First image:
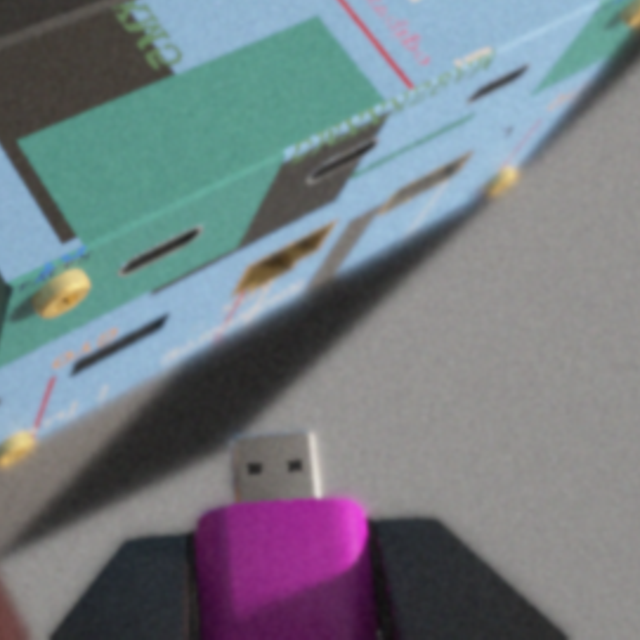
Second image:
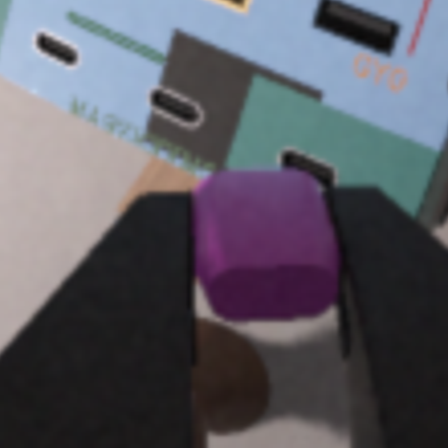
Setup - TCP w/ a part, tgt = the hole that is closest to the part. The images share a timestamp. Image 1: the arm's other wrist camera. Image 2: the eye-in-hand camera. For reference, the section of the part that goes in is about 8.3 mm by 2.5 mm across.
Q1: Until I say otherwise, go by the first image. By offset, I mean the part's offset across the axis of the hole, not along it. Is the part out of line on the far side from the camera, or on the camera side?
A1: On the far side from the camera, 4 mm.
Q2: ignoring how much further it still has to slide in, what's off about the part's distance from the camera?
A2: it's too far
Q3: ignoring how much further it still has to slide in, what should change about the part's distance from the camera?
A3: make it closer
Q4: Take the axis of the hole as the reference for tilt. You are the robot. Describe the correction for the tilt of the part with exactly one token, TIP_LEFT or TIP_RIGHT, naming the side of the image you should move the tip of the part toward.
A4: TIP_LEFT
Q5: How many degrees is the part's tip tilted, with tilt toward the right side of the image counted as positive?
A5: 27.6°
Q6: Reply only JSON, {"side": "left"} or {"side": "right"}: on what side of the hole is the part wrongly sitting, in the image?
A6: {"side": "left"}
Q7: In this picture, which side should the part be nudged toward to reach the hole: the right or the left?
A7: It should be nudged toward the right.
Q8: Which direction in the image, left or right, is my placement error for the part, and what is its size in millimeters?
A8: Left, 1 mm
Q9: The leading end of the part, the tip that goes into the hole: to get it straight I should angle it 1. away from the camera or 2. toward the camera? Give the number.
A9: 2
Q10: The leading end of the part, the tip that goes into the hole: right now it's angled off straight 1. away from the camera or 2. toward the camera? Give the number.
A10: 1
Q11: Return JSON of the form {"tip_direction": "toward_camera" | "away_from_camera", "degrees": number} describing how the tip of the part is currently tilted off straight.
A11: {"tip_direction": "away_from_camera", "degrees": 14.3}
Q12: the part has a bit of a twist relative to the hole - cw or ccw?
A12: ccw
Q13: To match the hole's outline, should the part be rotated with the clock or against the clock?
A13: with
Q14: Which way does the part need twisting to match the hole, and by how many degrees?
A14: Clockwise, 16.4°
